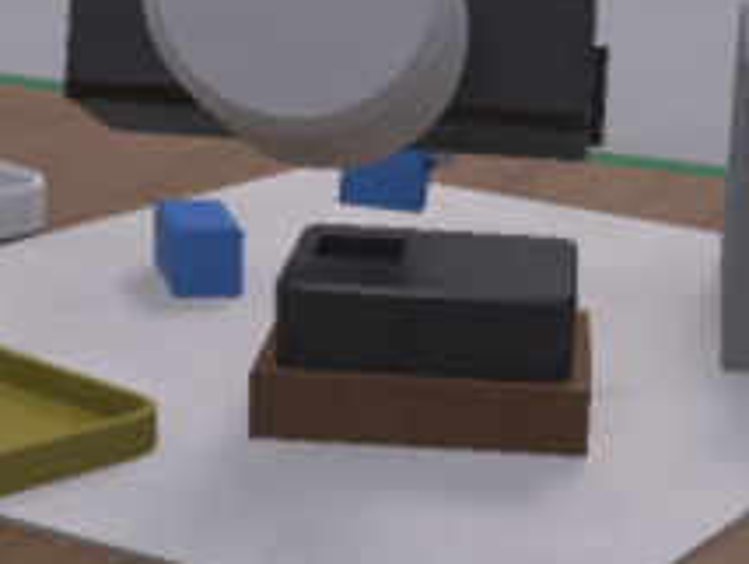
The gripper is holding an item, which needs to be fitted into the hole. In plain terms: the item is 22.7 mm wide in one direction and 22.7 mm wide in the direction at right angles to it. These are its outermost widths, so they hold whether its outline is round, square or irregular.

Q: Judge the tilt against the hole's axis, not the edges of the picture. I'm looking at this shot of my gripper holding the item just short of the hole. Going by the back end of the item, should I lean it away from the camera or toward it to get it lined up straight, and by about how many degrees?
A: Toward the camera, 5°

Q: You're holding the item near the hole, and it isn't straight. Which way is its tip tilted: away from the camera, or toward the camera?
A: toward

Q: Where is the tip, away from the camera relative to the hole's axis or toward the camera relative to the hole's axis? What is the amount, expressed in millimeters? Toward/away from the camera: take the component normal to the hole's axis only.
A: Unclear from this view: somewhere between 8.0 mm toward and 9.0 mm away. A closer look or another angle would help.

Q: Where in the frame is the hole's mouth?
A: (360, 246)

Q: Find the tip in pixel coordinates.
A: (382, 203)

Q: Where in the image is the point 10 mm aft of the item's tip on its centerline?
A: (386, 167)

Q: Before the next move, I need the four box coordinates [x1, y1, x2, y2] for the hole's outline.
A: [310, 234, 408, 260]

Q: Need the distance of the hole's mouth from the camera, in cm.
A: 63.1 cm

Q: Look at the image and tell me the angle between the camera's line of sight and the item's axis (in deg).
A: 82 degrees

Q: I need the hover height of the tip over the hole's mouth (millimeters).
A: 13.0 mm

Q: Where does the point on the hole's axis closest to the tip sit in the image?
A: (361, 201)

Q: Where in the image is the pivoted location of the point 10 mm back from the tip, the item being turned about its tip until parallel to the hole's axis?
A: (384, 168)

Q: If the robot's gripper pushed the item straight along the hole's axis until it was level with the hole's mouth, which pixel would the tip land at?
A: (381, 249)
